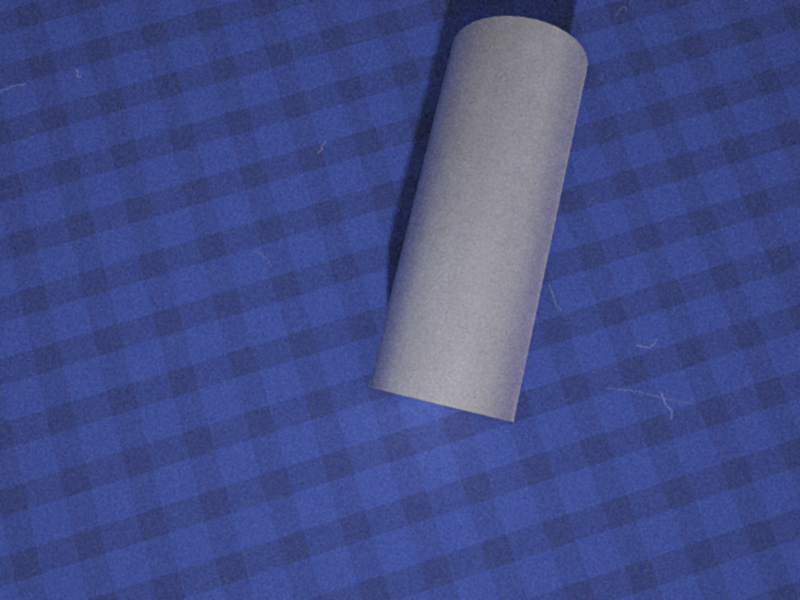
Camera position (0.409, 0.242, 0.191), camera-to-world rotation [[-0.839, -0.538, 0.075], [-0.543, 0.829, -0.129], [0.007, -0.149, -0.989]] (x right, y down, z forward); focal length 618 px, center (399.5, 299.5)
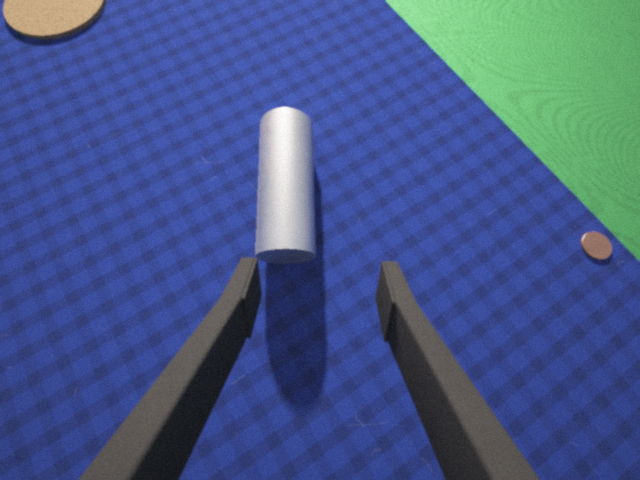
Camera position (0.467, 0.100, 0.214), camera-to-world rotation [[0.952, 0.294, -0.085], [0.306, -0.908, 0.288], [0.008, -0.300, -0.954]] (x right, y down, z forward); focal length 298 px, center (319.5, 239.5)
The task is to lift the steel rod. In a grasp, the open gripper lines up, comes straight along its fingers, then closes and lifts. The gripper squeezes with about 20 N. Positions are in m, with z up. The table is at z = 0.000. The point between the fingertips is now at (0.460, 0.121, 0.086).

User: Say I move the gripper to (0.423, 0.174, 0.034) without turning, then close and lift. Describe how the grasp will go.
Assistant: It slips out of the fingers as they lift.

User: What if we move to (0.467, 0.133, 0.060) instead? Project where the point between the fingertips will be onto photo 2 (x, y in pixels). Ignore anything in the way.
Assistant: (337, 270)

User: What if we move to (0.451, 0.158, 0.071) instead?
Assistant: (323, 210)
